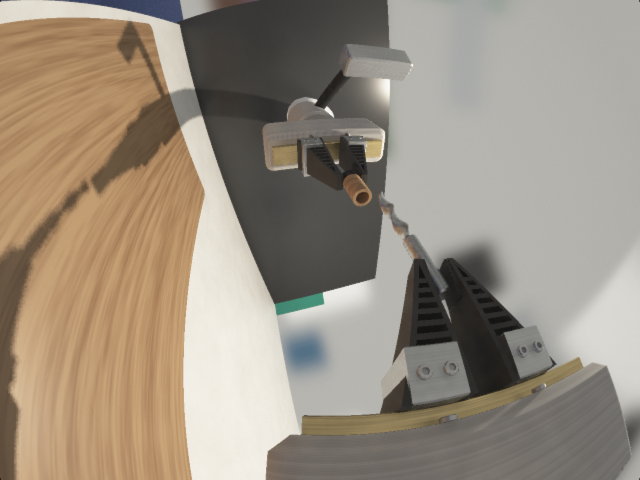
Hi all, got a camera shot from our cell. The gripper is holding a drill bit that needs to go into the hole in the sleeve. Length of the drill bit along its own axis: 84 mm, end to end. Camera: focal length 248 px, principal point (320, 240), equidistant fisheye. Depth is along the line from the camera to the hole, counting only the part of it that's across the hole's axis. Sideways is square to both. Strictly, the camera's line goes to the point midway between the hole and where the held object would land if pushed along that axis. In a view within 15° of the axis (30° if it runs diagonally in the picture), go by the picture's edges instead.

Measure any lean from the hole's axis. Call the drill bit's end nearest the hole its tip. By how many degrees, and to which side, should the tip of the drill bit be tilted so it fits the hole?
2° to the left
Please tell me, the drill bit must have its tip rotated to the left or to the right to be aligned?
To the left.
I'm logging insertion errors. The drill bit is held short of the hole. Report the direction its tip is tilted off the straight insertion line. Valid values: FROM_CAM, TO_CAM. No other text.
FROM_CAM
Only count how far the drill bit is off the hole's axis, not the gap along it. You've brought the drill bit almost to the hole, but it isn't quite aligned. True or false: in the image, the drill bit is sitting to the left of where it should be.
False
